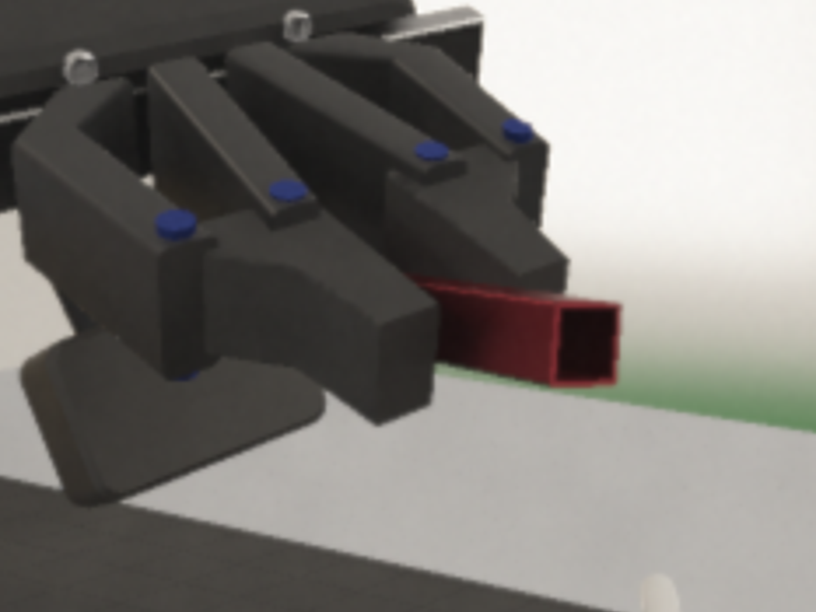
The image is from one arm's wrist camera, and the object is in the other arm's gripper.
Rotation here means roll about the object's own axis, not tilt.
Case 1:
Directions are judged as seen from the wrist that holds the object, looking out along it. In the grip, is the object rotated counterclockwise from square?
yes
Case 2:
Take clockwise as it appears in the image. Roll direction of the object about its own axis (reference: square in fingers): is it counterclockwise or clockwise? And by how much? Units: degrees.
clockwise, 18.1°
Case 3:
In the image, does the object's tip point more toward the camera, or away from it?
toward
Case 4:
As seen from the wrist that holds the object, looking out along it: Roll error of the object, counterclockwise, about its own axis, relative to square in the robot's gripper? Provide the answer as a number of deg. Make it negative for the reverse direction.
18.1
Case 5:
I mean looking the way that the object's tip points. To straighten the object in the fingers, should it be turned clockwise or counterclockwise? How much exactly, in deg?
clockwise, 18.1°
